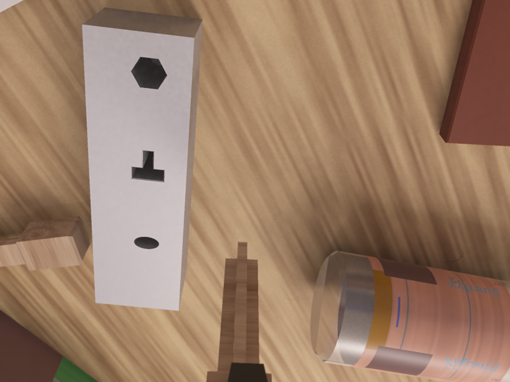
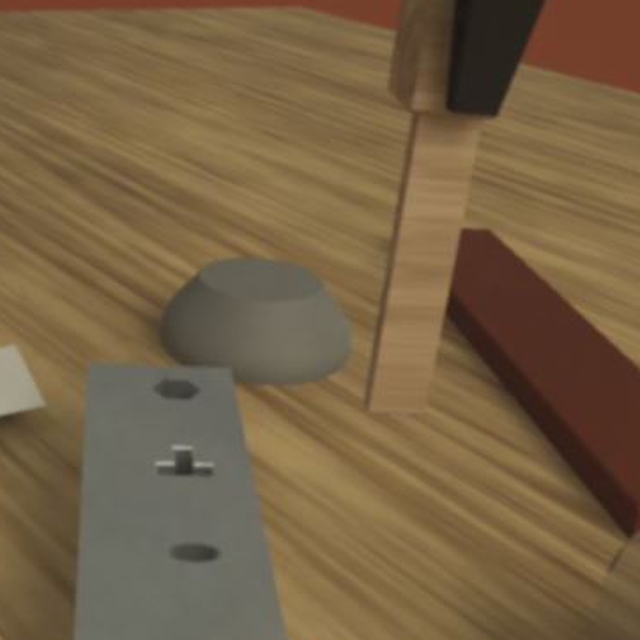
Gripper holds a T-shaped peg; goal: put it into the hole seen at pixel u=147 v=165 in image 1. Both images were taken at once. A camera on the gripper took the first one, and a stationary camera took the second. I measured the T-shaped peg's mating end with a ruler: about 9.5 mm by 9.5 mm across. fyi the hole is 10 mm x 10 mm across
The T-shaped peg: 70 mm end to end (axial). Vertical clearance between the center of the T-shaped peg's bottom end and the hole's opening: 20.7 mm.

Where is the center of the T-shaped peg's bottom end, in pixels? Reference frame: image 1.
(241, 254)
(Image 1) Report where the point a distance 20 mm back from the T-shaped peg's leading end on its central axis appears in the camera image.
(240, 300)
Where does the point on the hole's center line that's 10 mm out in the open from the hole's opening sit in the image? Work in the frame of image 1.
(141, 181)
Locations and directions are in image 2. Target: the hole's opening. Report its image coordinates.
(184, 460)
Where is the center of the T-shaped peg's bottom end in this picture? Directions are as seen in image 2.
(388, 402)
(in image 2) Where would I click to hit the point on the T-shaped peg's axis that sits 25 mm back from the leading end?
(414, 258)
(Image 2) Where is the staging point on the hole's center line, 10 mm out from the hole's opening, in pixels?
(188, 411)
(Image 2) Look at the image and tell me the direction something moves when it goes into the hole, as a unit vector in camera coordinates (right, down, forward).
[-0.09, 0.89, 0.45]
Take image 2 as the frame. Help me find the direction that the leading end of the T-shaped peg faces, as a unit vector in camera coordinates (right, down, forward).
[-0.10, 0.89, 0.44]
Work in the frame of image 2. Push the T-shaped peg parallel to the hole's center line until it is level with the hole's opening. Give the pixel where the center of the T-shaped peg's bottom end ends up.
(371, 508)
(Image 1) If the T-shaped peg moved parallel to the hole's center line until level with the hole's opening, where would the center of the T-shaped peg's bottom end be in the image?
(244, 216)
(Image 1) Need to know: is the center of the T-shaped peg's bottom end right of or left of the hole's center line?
right
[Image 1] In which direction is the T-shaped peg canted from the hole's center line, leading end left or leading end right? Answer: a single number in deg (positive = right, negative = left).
-1
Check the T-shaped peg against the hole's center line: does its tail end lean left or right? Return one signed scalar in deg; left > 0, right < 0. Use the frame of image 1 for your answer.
-1
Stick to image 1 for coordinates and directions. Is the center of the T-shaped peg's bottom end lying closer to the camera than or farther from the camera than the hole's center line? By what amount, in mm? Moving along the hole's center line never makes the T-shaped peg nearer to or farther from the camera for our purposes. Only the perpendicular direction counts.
11.0 mm farther
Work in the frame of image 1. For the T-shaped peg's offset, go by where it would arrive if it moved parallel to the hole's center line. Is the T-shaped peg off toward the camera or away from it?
away
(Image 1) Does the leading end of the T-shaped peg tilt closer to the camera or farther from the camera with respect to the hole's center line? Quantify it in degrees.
0°
